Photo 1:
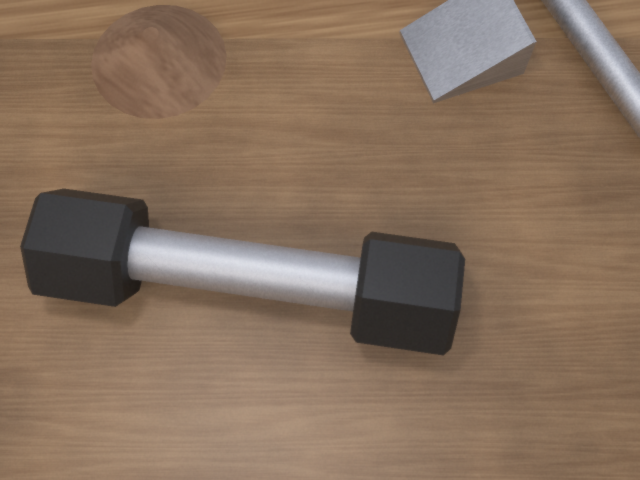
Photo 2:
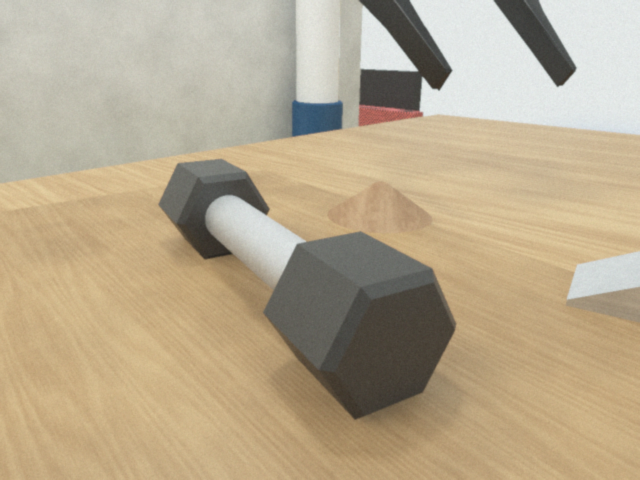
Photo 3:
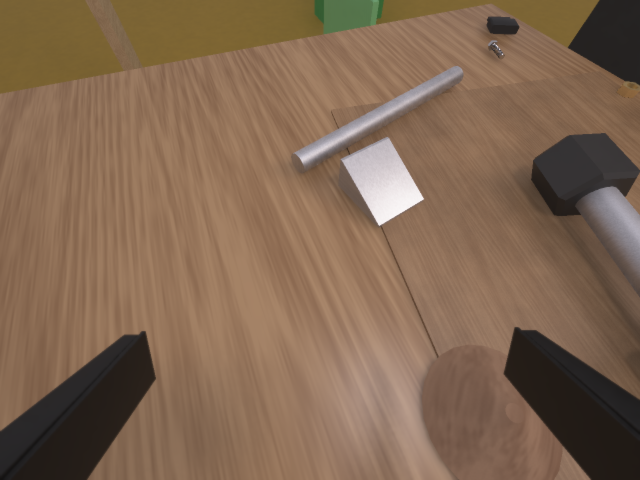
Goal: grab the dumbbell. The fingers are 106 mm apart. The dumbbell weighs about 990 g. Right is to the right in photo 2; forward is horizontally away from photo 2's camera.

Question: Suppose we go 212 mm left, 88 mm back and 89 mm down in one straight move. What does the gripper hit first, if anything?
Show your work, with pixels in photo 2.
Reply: Path of the gripper's tip: (509, 79) to (168, 249)
Height above the table: 88 mm to -1 mm
After 136 mm, a finger hits the dumbbell at (240, 181).
Answer: The dumbbell
